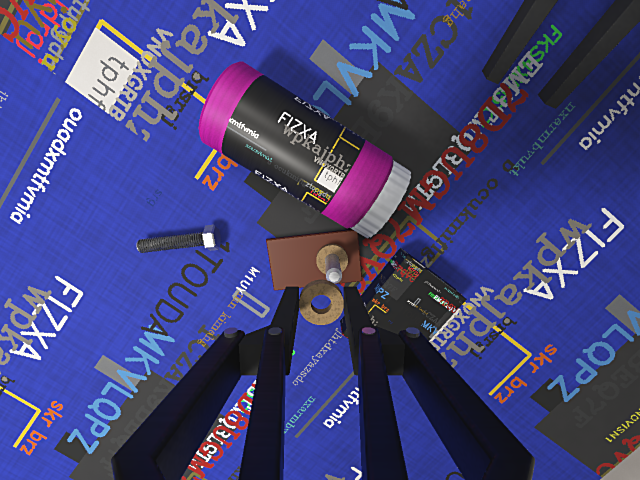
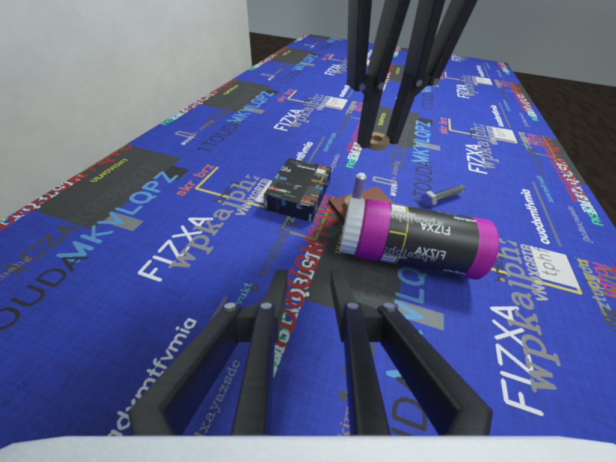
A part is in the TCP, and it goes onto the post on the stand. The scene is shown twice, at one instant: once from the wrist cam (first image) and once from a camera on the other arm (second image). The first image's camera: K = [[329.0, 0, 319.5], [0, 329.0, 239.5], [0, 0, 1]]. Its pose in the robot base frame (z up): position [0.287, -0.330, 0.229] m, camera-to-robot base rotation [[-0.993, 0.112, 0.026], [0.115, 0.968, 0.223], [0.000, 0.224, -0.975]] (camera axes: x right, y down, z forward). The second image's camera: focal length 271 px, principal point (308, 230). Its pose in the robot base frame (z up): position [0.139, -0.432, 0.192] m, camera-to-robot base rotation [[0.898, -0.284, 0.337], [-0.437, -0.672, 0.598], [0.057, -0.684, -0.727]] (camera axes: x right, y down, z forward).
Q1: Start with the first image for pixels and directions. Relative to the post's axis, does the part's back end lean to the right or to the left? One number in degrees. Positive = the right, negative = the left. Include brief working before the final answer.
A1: Leading end at (321, 299)
10 mm back along its center line: (321, 308)
If it were straight, that would be at (321, 308)
The difference has a component of 0.6 px to the right
At about 2.11 px/mm, that's 0.6 / 2.11 = 0.3 mm
Its back end leans asin(0.3 / 10) = 2° that way, so its leading end points to the left
Answer: 2
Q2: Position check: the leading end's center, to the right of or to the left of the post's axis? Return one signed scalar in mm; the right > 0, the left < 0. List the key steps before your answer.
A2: Leading end at (321, 299), post at (334, 276)
Gap along the axis ≈ 29.6 mm
Pushed straight on, it lands at (320, 279)
Its miss has a component of 13.5 px to the left
Scale that way ≈ 1.69 px/mm
Offset = 13.5 / 1.69 = 8.0 mm
Answer: -8.0
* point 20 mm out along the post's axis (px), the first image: (335, 289)
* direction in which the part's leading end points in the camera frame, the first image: [-0.03, -0.24, 0.97]
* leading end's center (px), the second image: (375, 144)
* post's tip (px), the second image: (361, 174)
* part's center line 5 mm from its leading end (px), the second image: (376, 139)
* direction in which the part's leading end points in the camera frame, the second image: [-0.03, 0.69, 0.72]
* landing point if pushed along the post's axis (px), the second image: (368, 172)
